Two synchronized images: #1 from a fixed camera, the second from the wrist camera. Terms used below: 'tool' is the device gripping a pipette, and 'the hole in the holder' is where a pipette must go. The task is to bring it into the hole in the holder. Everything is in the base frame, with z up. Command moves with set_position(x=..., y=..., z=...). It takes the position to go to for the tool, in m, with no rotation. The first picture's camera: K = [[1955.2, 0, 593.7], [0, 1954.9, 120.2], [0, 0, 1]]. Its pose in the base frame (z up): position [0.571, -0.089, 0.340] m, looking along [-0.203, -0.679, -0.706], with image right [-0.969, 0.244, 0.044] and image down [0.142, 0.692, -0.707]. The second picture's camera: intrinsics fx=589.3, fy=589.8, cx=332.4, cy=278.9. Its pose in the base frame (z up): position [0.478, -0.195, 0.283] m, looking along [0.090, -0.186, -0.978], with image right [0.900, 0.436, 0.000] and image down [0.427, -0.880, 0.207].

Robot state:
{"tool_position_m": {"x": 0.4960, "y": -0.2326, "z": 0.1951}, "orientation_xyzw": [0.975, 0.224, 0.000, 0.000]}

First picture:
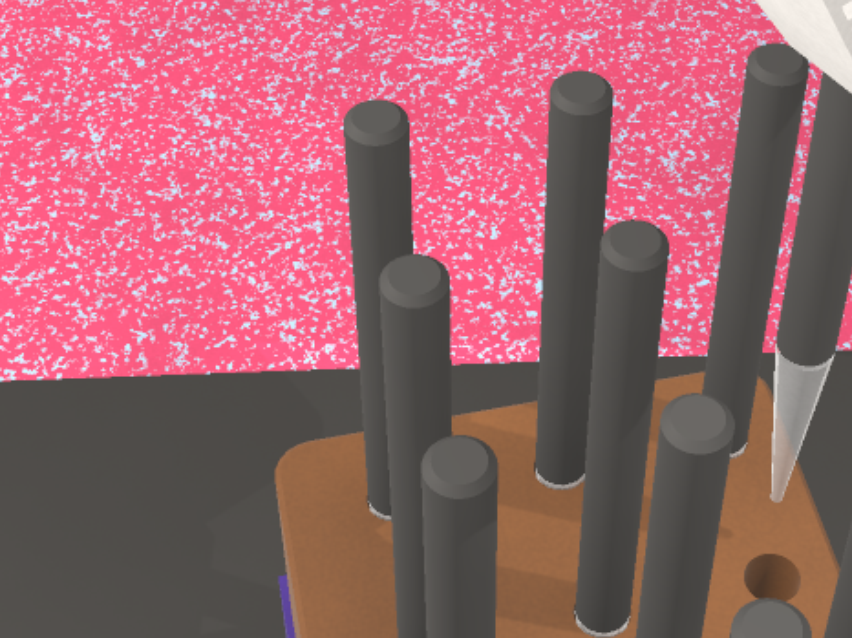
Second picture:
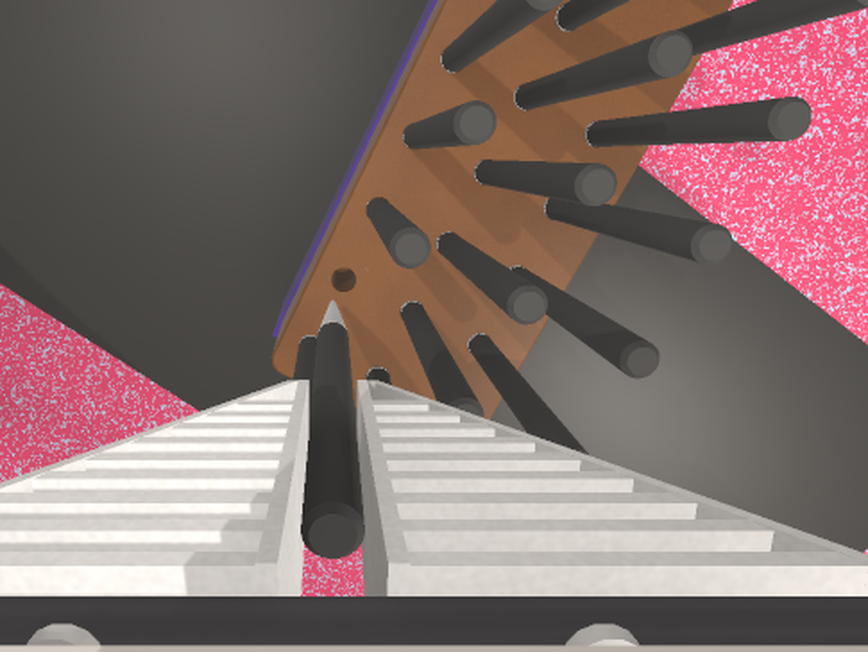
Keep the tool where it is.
set_position(x=0.4960, y=-0.2326, z=0.1951)
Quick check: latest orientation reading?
[0.975, 0.224, 0.000, 0.000]
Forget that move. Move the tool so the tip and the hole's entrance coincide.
set_position(x=0.4971, y=-0.2268, z=0.1834)
